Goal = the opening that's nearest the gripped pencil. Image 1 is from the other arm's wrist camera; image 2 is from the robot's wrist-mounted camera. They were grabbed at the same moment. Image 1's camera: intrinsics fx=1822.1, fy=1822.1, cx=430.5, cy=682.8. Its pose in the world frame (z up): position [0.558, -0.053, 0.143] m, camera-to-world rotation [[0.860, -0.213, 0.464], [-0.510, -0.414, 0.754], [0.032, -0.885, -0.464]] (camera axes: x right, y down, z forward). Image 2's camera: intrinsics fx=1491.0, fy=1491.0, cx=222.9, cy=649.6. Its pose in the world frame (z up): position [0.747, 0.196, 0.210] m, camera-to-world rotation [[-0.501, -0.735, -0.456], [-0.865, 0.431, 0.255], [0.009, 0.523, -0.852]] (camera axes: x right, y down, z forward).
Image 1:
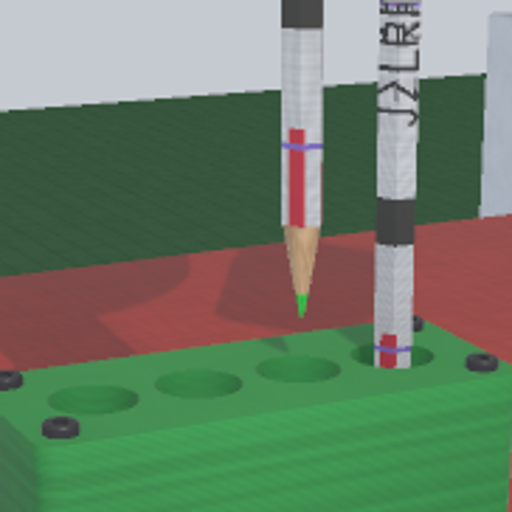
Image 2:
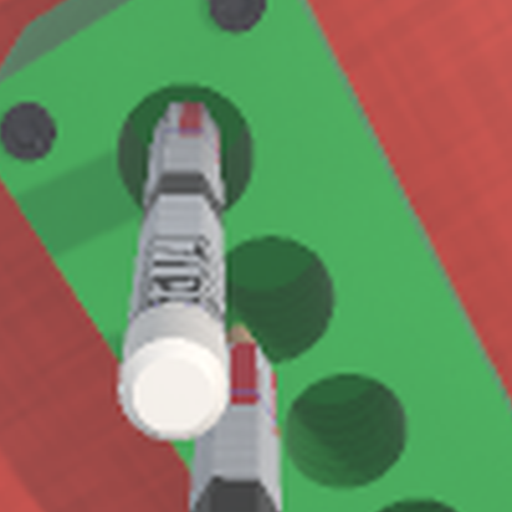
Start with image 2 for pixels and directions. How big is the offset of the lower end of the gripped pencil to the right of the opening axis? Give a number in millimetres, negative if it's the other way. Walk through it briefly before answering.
Leading end at (238, 322), opening at (269, 301)
Gap along the axis ≈ 8.4 mm
Pushed straight in, it lands at (237, 297)
Its miss has a component of 31.9 px left
Scale that way ≈ 8.78 px/mm
Offset = 31.9 / 8.78 = 3.6 mm
So: -3.6
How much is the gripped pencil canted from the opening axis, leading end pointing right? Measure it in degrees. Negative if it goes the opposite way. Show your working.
Leading end at (238, 322)
30 mm back along its center line: (236, 431)
If it were straight, that would be at (244, 432)
The difference has a component of 7.6 px left
At about 10.88 px/mm, that's 7.6 / 10.88 = 0.7 mm
Its rear end leans asin(0.7 / 30) = 1° that way, so its leading end points right
So: 1
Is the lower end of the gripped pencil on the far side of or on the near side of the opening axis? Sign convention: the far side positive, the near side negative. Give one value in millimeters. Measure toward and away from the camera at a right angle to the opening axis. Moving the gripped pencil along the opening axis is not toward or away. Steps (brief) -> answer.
Image 2: leading end at (238, 322), opening at (269, 301)
Image 1: leading end at (301, 315), opening at (298, 369)
Let g be the gap along the axis, d the offset away from image 2's camera, and s the offset to the right in image 2
s ≈ -3.6 mm
In image 2 it looks 1.8 mm out along the axis: 0.32 g + 0.95 d + 0.03 s = 1.8
In image 1 it looks 9.1 mm out along the axis: 0.95 g - 0.01 d - 0.31 s = 9.1
Solving: g = 8.4 mm, d = -0.8 mm
So: -0.8
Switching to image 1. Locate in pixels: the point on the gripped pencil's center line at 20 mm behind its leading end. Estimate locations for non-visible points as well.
(301, 197)
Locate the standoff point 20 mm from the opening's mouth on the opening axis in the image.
(297, 253)
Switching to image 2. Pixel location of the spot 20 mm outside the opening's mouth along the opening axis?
(276, 364)
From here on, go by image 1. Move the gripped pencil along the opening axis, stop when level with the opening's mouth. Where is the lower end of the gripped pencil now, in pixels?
(301, 362)
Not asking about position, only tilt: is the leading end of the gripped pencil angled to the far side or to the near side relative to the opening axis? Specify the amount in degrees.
1 degree to the near side
